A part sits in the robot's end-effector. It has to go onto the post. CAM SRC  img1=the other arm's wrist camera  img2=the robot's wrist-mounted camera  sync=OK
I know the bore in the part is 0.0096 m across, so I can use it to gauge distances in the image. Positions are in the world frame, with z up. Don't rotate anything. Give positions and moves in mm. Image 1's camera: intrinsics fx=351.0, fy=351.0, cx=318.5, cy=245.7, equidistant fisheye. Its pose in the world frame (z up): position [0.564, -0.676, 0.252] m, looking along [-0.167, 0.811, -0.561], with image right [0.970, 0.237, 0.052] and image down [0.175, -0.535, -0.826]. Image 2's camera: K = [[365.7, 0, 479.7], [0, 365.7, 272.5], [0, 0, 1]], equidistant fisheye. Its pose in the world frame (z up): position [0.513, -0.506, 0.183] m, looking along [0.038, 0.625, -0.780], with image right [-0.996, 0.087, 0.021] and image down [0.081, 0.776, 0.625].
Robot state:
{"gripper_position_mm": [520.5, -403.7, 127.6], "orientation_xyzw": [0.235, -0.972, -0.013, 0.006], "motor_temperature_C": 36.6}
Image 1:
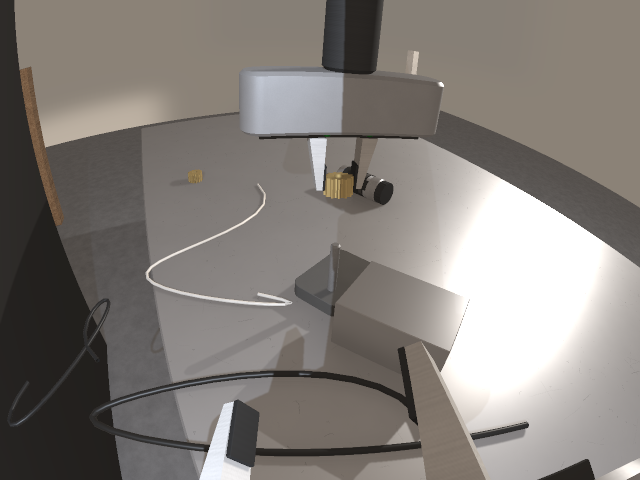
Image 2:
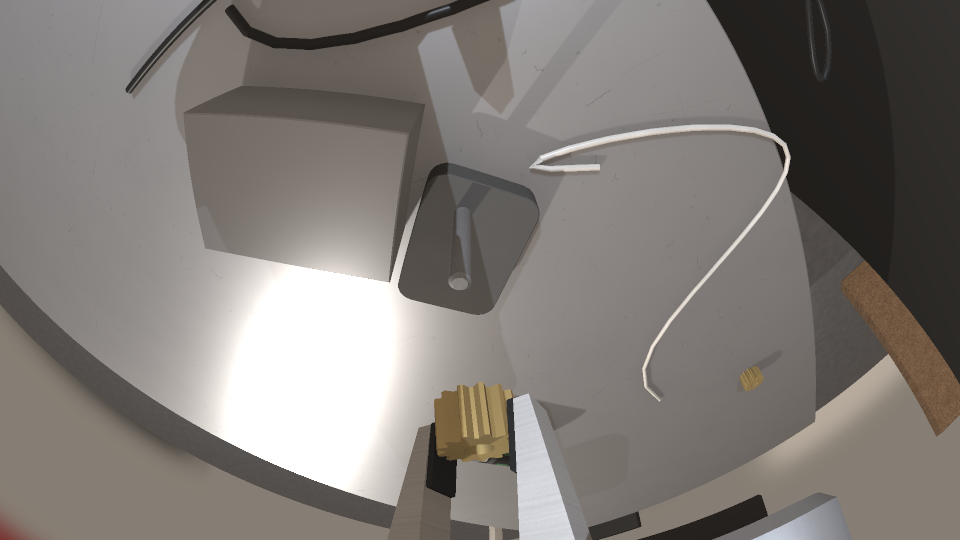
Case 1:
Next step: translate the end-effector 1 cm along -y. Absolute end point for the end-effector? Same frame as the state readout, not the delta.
[520.5, -413.7, 127.6]

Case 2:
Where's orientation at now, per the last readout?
[0.235, -0.972, -0.013, 0.006]
